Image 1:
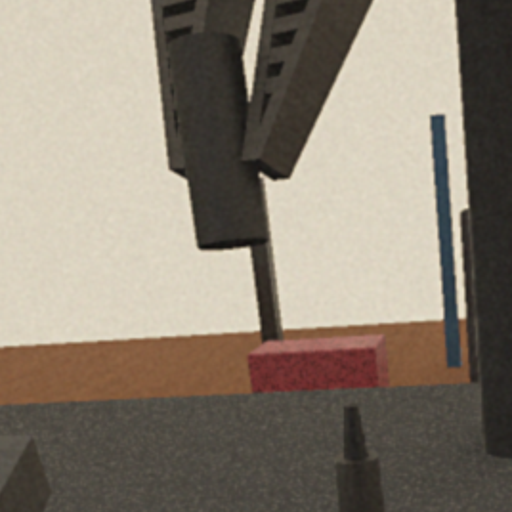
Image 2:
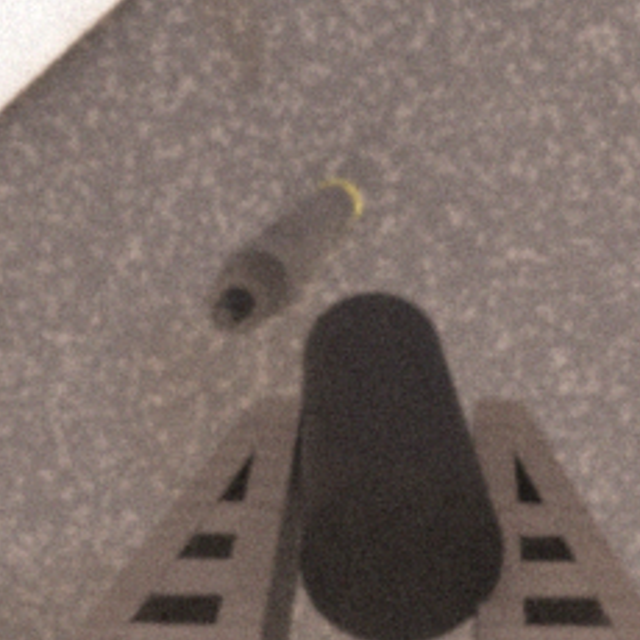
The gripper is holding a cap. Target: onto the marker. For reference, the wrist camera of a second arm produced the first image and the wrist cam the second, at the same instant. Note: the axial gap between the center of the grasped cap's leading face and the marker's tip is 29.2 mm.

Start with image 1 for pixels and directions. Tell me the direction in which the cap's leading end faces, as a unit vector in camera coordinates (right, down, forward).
[0.13, 0.99, 0.07]

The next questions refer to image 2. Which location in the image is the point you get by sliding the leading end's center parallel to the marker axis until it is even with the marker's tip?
[390, 298]

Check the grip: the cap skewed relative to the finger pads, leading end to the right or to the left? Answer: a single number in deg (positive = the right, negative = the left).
-7.1

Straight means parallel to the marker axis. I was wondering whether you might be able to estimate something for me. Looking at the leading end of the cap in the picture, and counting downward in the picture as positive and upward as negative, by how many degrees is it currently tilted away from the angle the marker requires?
-7.3°

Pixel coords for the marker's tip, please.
[221, 319]

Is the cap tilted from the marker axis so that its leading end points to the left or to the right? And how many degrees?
left, 7.0°

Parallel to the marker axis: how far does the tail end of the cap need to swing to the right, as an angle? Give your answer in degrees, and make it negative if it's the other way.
-7.0

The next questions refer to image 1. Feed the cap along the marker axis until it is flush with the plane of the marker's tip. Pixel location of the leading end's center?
[254, 402]

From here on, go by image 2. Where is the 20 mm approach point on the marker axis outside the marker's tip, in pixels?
[180, 359]

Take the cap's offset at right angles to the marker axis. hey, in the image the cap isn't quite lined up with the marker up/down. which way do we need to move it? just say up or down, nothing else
down

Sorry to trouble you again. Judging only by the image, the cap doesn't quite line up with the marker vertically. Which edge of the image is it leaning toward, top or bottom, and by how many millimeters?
Top, 2.5 mm

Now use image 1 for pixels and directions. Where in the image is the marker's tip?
[351, 405]

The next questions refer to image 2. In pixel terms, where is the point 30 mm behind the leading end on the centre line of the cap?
[396, 519]

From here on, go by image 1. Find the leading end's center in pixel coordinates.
[233, 245]

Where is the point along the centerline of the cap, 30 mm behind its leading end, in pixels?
[208, 74]

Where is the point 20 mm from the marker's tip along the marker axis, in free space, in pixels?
[339, 293]

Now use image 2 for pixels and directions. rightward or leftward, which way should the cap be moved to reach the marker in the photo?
leftward

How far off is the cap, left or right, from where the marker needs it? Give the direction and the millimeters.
20.0 mm right

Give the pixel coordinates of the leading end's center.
[372, 357]

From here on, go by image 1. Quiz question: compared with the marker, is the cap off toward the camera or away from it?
Away from it

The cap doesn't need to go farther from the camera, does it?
No, it doesn't.
